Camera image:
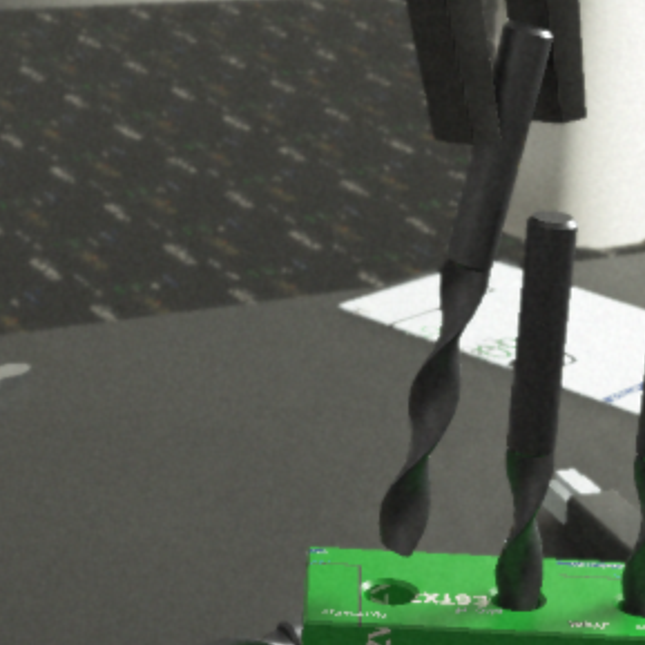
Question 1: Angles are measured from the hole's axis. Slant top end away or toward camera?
toward
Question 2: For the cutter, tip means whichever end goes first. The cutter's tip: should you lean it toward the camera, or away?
away
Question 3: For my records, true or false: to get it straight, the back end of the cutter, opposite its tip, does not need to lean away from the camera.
True
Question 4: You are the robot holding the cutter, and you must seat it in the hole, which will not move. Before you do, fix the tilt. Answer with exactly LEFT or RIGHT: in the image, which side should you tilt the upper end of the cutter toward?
LEFT
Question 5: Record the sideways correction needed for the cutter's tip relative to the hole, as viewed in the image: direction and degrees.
Right, 10°
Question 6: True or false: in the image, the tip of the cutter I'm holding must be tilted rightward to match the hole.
True
